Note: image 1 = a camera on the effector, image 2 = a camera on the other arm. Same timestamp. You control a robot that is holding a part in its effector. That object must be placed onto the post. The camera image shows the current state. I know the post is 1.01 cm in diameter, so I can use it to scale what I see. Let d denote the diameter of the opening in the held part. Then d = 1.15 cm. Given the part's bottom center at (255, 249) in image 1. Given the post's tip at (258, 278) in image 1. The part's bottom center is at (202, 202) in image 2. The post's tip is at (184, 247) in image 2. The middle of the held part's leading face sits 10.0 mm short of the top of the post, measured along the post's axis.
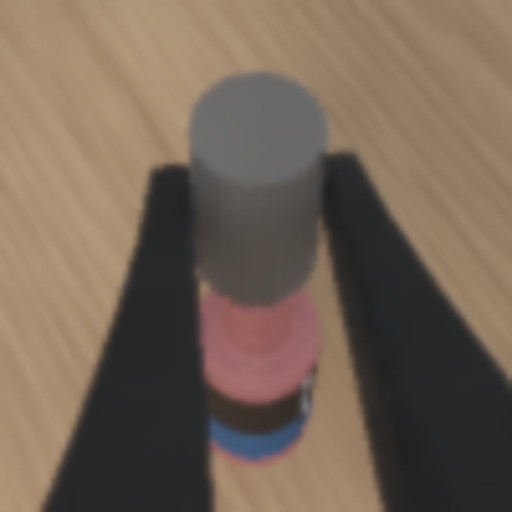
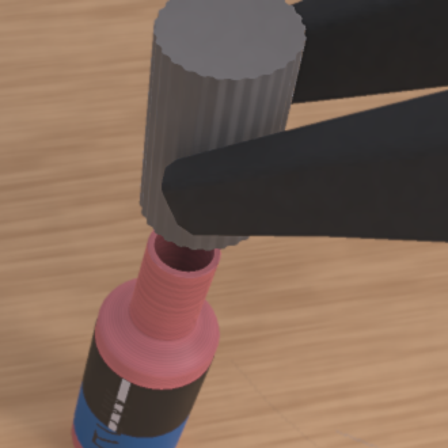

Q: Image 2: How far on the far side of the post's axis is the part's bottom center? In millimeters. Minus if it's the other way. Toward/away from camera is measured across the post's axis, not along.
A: -0.6
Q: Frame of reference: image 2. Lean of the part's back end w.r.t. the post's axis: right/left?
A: Left
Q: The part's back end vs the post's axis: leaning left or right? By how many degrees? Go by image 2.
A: Left, 7°
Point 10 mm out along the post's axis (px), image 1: (260, 246)
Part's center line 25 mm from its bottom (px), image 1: (257, 135)
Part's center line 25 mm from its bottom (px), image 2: (227, 42)
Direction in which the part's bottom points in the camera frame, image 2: [0.05, 0.56, 0.83]
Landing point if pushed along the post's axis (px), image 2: (186, 251)
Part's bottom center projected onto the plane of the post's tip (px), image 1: (254, 281)
